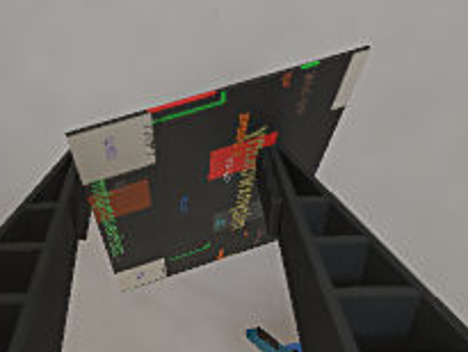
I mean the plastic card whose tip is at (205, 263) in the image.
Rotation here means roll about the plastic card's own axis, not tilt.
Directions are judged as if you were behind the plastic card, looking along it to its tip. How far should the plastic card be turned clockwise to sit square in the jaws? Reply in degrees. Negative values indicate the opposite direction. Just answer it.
18
